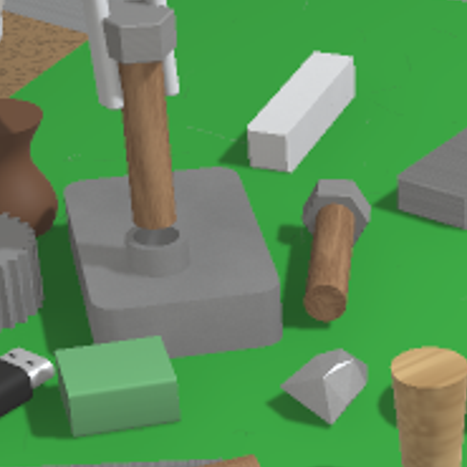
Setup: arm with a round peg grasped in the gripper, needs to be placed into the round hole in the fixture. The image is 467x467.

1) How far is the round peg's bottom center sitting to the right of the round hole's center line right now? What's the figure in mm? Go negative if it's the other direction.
0
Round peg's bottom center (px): [154, 219]
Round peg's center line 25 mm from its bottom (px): [147, 144]
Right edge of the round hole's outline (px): [179, 234]
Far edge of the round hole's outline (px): [155, 225]
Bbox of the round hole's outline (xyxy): [133, 224, 179, 246]
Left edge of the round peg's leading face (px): [132, 220]
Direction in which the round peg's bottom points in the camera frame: [-0.05, 0.80, 0.60]
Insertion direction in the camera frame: [-0.05, 0.80, 0.60]
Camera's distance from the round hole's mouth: 68.5 cm
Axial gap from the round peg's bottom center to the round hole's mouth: 6 mm
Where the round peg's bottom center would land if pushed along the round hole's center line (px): [156, 235]
